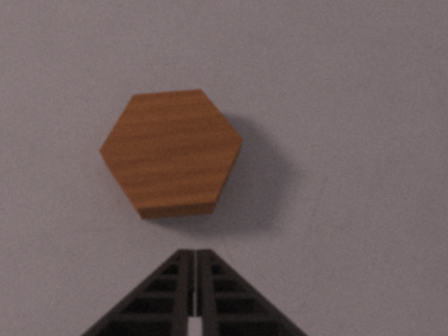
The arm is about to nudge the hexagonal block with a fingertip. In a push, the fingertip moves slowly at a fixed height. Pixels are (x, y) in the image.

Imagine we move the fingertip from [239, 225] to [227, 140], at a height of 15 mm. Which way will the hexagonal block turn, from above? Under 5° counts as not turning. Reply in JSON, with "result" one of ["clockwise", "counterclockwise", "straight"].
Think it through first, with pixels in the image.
In the image, it goes mostly up.
The center of mass is at [172, 152].
The push's line passes right of the center of mass.
Pushing up, right of the center of mass, turns it counterclockwise.
Answer: {"result": "counterclockwise"}
